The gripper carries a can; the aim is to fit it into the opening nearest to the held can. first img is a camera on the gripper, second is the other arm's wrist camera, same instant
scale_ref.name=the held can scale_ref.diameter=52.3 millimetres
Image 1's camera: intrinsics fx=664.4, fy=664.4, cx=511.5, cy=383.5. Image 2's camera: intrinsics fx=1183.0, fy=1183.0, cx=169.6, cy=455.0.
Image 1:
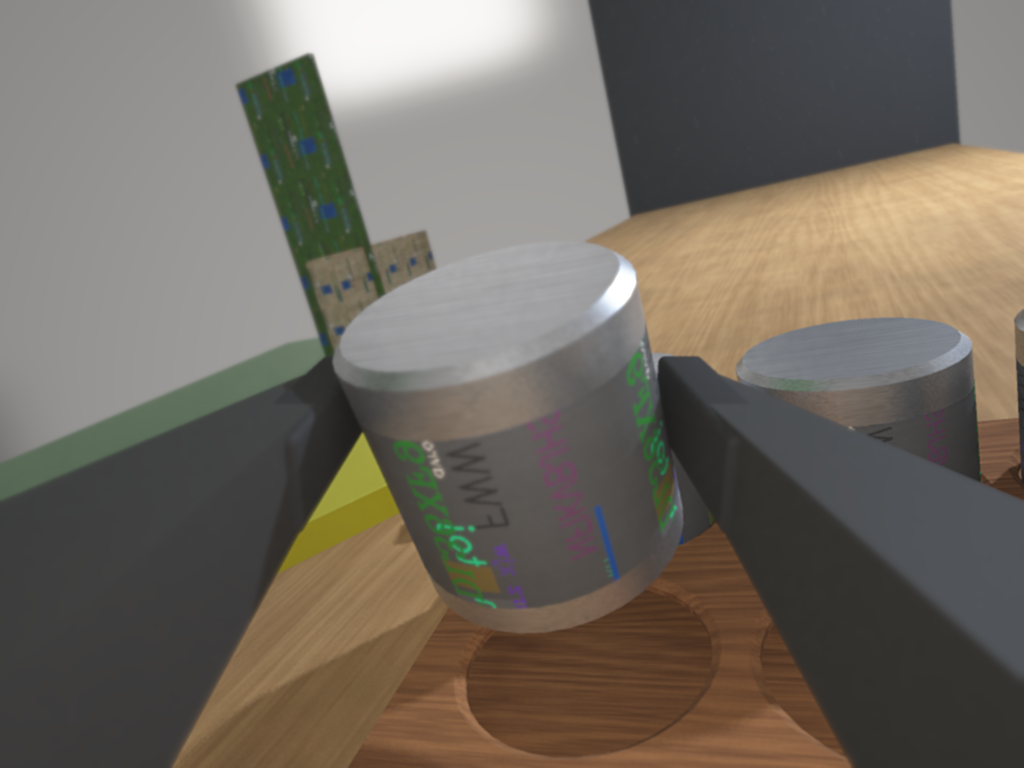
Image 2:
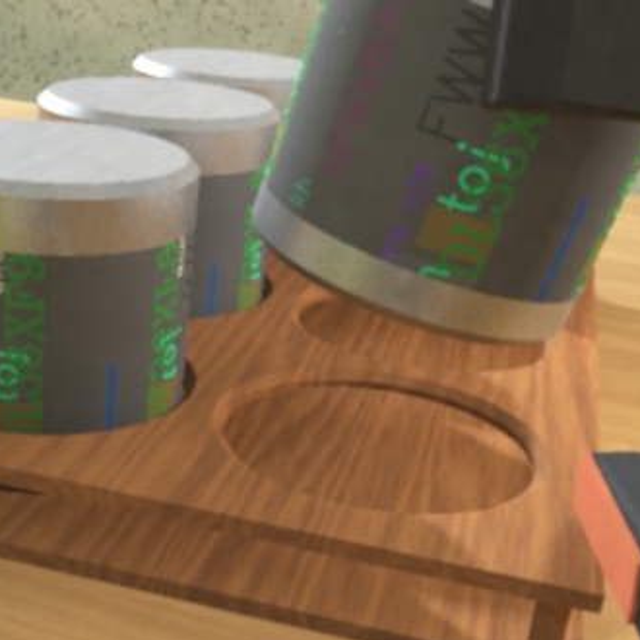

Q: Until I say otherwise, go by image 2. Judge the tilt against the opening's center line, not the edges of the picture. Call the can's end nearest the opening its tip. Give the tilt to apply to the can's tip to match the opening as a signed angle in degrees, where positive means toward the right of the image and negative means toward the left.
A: +12.6°
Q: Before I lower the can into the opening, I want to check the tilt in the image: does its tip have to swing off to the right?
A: Yes
